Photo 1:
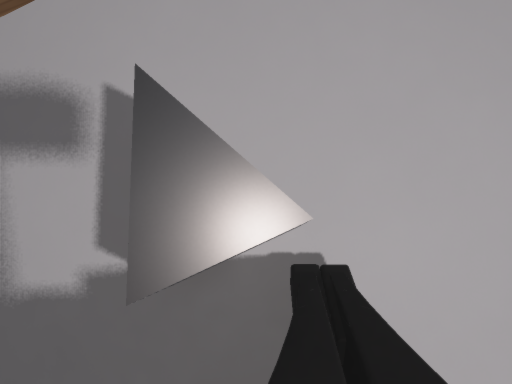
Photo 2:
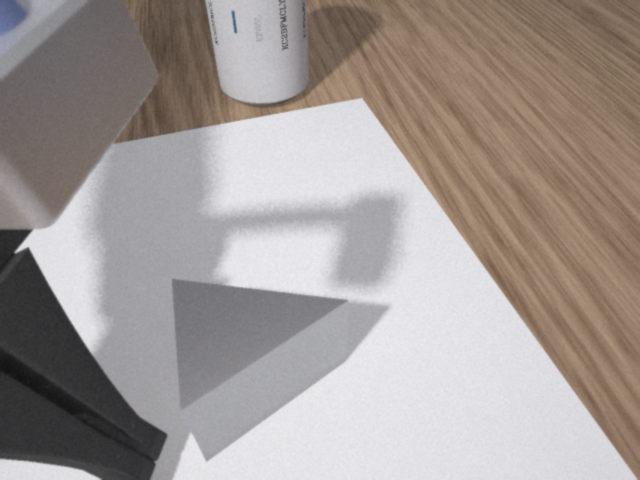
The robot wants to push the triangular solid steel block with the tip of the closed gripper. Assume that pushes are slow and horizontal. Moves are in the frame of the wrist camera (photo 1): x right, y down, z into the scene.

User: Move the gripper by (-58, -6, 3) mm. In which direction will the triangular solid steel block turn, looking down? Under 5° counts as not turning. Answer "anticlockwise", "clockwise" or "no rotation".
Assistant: clockwise

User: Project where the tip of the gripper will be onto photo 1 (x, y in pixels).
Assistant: (160, 256)

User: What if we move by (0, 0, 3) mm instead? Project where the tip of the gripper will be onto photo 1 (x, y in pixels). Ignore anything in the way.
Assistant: (317, 273)

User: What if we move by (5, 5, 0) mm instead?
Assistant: (331, 288)
